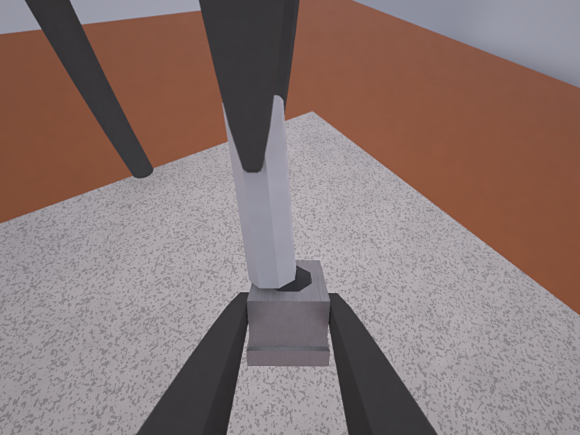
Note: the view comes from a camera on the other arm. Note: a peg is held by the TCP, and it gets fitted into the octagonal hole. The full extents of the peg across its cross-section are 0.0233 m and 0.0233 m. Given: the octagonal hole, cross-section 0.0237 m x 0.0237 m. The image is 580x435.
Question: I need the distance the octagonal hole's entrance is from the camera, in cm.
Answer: 12.6 cm

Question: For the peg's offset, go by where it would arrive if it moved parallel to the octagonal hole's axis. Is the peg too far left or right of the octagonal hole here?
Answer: left

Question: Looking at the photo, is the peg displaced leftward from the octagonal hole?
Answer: Yes

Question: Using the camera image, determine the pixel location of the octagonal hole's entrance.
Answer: (288, 277)

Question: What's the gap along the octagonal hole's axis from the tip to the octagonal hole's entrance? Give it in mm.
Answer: 1.1 mm

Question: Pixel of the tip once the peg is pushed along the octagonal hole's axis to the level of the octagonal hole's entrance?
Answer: (273, 277)

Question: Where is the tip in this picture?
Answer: (273, 275)

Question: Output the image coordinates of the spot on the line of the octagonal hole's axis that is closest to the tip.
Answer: (288, 275)

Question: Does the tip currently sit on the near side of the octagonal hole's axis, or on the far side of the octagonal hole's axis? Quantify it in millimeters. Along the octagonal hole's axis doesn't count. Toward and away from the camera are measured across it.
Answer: far side, 0.6 mm

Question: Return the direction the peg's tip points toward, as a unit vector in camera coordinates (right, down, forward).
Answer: [0.07, 0.95, 0.32]

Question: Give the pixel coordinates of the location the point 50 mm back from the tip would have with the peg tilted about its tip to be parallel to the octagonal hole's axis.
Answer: (271, 179)

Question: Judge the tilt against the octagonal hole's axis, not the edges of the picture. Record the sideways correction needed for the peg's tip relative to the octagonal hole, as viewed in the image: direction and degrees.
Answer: Left, 5°

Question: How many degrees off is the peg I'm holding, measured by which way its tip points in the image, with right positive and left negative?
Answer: 5°

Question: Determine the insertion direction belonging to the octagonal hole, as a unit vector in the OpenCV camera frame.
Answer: [-0.01, 0.95, 0.32]

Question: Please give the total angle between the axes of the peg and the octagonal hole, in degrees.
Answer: 5°
